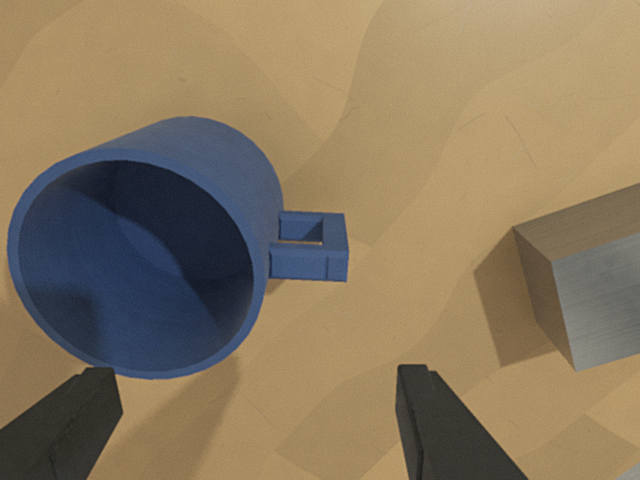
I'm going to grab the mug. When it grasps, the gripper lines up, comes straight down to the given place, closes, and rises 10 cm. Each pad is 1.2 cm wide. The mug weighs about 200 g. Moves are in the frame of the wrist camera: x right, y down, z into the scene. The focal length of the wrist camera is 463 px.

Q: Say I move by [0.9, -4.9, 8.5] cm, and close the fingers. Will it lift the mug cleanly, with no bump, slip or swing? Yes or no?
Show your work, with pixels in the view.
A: Open fingertips: [227, 211] and [384, 209]
Their height above the table: 2.2 cm
Way in: clear.
The fingers overlap it by 5.4 cm from their tips.
Width at the pads: 3.3 cm
Once gripped, the pads press on it head-on.
Weight: about 200 g
Center of mass: [192, 228], 4.3 cm horizontally from the middle of where it's gripped
The pads can hold that.
Answer: Yes

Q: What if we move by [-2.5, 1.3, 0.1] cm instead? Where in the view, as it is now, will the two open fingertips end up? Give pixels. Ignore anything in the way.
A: [19, 440] and [291, 438]

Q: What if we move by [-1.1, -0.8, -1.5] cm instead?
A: [36, 378] and [356, 375]

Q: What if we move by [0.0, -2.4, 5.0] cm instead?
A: [181, 275] and [372, 273]
